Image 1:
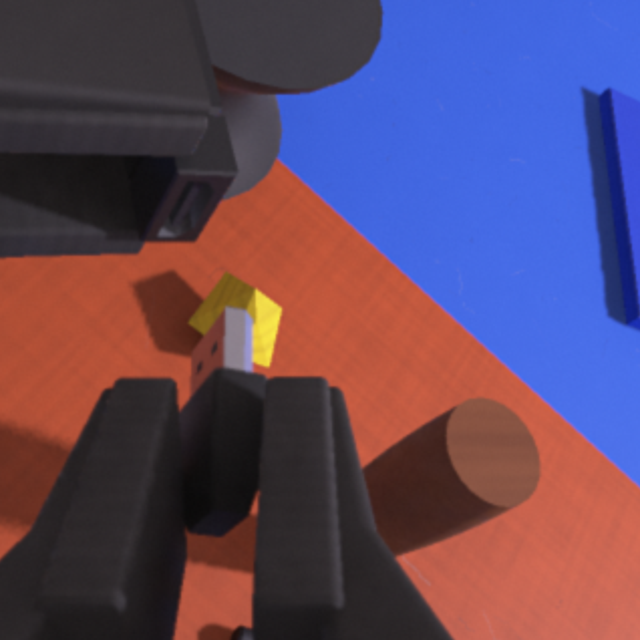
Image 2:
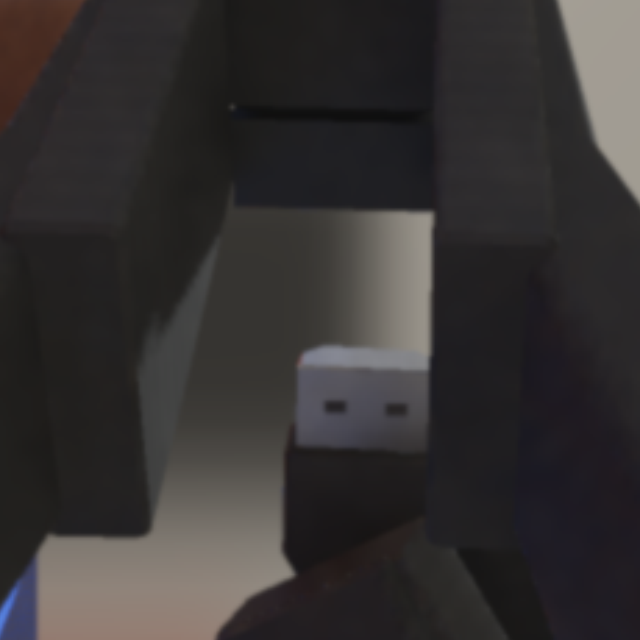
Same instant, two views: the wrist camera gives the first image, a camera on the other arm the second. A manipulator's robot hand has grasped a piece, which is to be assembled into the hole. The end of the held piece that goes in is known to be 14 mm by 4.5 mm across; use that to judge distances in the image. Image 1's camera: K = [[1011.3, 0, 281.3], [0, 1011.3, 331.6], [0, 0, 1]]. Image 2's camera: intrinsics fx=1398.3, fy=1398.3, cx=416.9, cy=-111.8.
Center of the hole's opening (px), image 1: (188,210)
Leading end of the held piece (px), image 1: (224,331)
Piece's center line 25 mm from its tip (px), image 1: (218,513)
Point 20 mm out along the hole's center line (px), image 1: (215,334)
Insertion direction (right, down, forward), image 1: [-0.23, -0.89, 0.39]
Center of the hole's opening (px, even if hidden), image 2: (337,184)
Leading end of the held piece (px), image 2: (368,357)
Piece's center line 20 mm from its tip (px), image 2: (362,535)
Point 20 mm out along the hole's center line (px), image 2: (338,347)
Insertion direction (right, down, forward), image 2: [0.01, -0.92, -0.40]
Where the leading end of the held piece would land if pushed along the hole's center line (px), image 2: (368,186)
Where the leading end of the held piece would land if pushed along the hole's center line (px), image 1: (193,198)
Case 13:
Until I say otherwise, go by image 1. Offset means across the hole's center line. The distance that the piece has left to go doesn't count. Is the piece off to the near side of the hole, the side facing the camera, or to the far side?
near
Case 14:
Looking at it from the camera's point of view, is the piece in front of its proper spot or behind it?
front
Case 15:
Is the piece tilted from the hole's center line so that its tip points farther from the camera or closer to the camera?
Farther
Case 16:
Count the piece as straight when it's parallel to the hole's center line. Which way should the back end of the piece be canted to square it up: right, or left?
It should be canted right.
